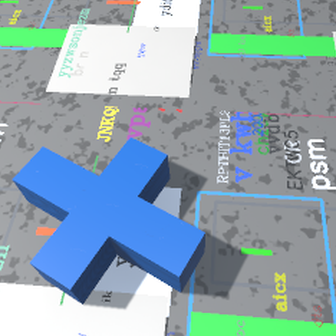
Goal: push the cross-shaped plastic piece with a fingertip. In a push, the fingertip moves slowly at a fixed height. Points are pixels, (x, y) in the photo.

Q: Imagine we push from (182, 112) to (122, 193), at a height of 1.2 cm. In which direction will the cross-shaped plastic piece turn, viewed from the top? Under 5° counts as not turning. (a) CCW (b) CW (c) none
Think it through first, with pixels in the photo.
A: In the photo, it goes mostly down.
The center of mass is at (108, 215).
The push's line passes through the center of mass.
Pushing down, through the center of mass, slides it with almost no turn.
Answer: c
